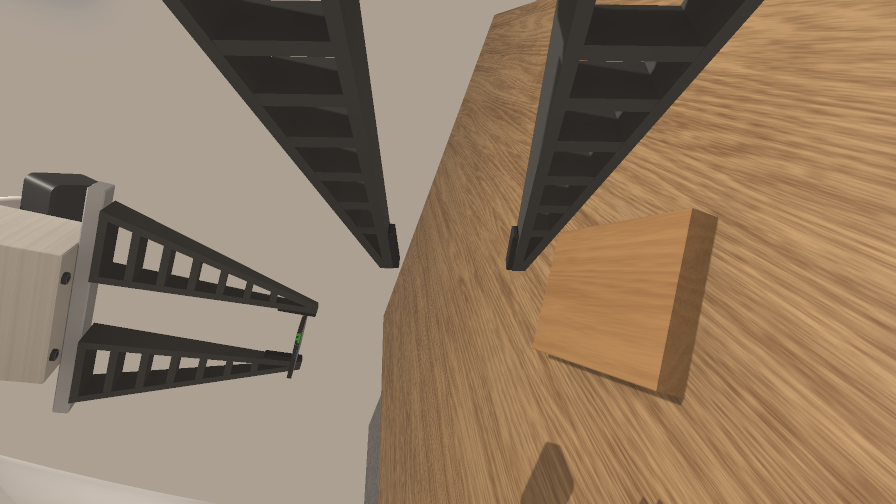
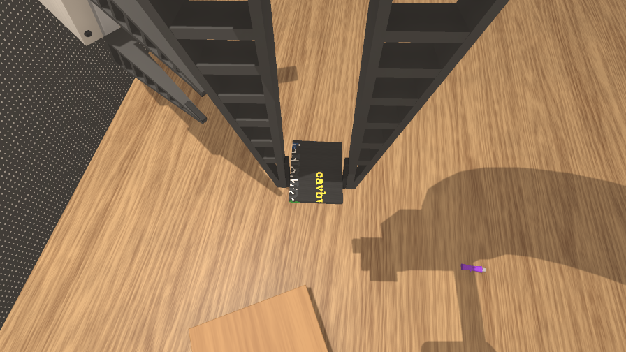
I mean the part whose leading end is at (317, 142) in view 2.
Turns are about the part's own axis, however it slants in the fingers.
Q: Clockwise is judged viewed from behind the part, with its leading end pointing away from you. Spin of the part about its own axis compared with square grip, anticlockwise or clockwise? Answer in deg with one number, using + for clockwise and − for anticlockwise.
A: 2.9
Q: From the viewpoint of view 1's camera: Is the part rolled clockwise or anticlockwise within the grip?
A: Anticlockwise
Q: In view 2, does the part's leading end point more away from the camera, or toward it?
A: Away
